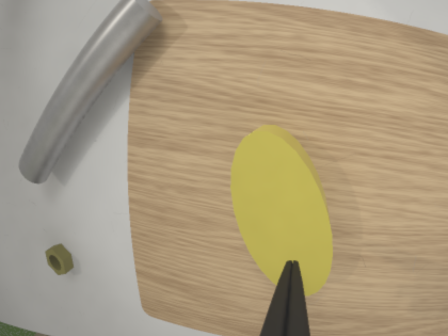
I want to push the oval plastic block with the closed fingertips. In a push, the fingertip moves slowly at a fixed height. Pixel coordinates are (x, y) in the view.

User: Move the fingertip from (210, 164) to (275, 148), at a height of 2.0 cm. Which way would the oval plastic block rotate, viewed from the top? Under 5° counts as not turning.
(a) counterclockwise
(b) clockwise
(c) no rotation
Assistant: b
